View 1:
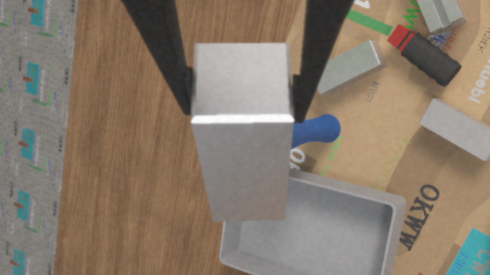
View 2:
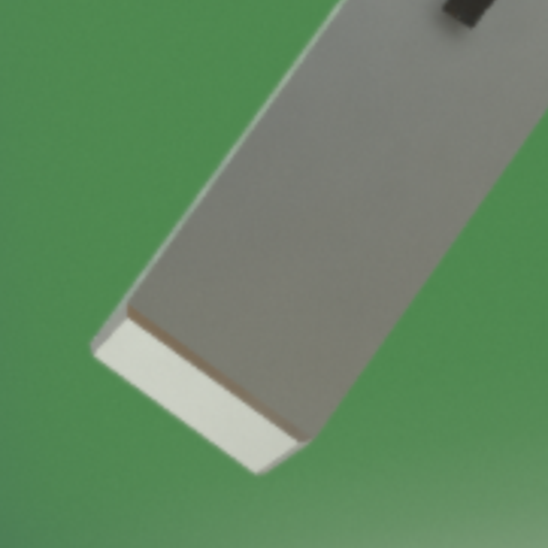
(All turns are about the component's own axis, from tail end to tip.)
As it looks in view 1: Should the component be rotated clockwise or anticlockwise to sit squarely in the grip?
Clockwise
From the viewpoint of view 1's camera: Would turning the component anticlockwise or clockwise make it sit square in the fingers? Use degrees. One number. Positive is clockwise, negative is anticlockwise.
6
